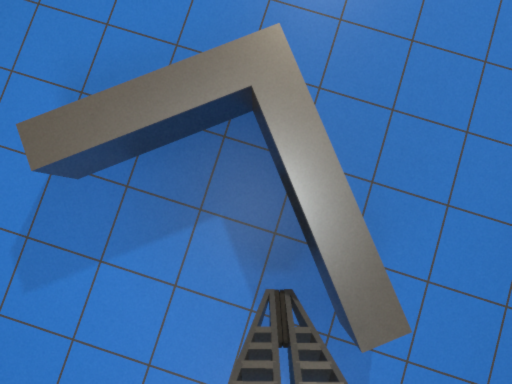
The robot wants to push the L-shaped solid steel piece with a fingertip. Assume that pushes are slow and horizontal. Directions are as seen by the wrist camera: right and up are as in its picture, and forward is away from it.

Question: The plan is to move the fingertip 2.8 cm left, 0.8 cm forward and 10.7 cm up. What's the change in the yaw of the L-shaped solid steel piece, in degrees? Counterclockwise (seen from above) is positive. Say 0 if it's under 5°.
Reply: 0
